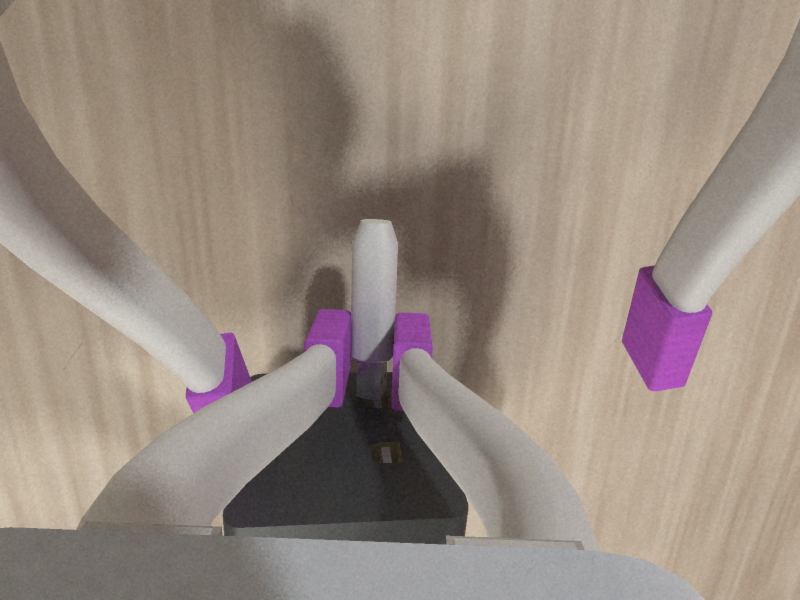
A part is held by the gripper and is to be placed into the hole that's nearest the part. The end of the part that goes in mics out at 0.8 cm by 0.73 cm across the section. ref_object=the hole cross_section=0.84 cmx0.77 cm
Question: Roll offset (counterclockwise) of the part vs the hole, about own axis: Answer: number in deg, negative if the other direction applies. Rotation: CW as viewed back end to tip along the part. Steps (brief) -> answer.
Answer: Across its tip, its midline runs from (358, 392) to (382, 395)
Matched to the hole, that would run from (358, 394) to (383, 394)
So it's rolled about 20° clockwise
Answer: -20

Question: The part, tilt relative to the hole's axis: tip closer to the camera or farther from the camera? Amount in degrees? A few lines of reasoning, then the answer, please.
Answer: Tip at (370, 394)
50 mm back along its center line: (375, 225)
If it were straight, that would be at (378, 231)
The difference has a component of 8.1 px farther from the camera
At about 1.16 px/mm, that's 8.1 / 1.16 = 7.0 mm
Its back end leans asin(7.0 / 50) = 8° that way, so its tip points closer to the camera
Answer: 8° closer

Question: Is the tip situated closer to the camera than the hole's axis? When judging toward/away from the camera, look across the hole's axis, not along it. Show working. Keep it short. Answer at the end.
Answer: Tip at (370, 394), hole at (377, 399)
Gap along the axis ≈ 0.7 mm
Pushed straight in, it lands at (370, 396)
Its miss has a component of 2.8 px farther from the camera
Scale that way ≈ 1.89 px/mm
Offset = 2.8 / 1.89 = 1.5 mm
Answer: no

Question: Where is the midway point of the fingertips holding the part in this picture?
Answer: (372, 341)

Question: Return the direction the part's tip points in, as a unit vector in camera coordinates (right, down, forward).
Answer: [-0.04, 0.96, 0.28]

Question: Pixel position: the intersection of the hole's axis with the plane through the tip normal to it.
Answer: (377, 397)
